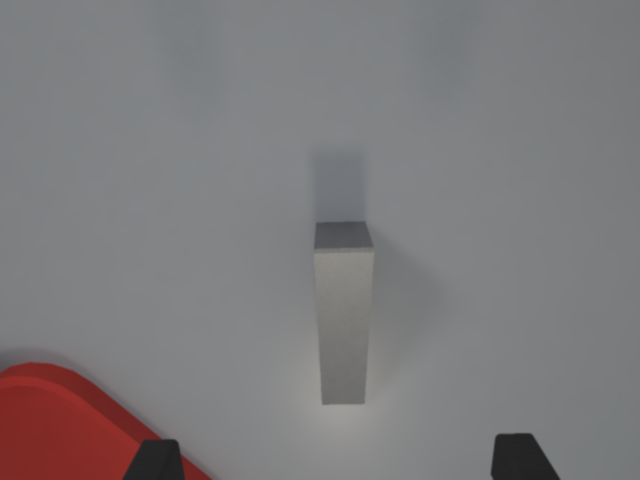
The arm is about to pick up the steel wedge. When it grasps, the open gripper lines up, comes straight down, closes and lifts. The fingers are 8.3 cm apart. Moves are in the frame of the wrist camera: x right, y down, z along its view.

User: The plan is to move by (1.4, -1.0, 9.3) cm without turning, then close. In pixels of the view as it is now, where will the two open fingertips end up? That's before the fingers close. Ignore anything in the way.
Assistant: (273, 339) and (441, 335)

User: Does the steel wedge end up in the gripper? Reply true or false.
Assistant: true
